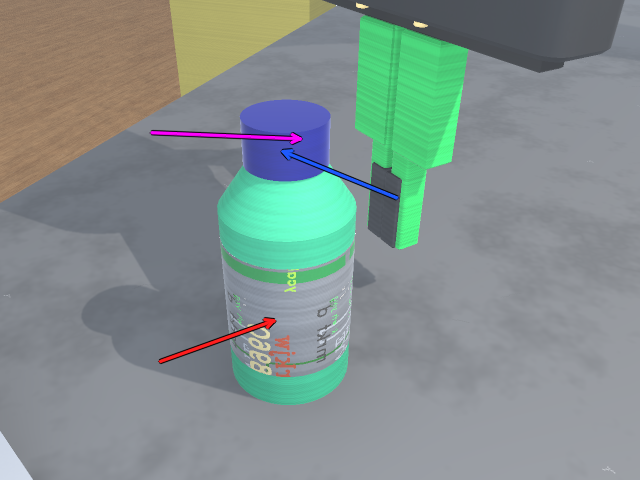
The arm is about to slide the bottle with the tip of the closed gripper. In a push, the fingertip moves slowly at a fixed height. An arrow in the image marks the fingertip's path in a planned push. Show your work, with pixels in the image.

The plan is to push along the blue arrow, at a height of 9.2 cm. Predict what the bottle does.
Center of mass: (288, 270)
Path: (396, 197) to (283, 151)
The push is 9.2 cm up, and the edge of the base is 2.3 cm past the center of mass.
Tipping takes table friction over about 0.2, and most tables have more.
Answer: It starts to tip over.
